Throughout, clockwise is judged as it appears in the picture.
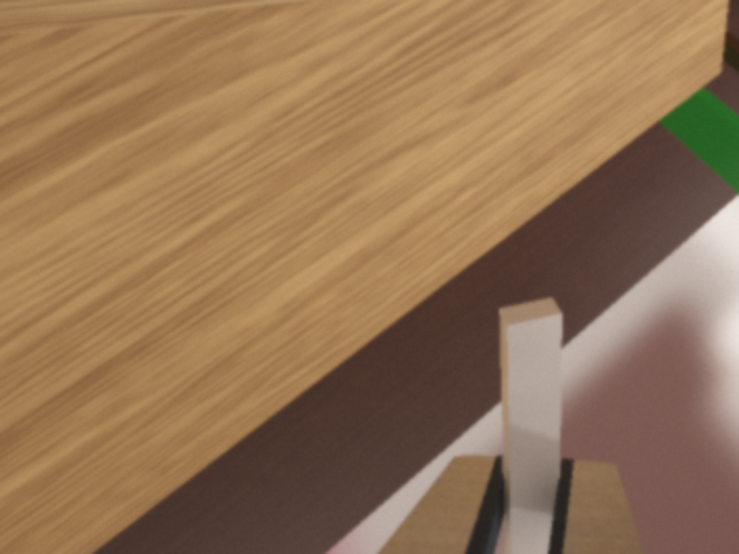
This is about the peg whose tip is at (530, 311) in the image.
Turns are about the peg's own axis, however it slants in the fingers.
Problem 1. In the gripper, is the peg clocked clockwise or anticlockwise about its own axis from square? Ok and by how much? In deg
26° anticlockwise

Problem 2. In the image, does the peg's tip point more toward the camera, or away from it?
toward
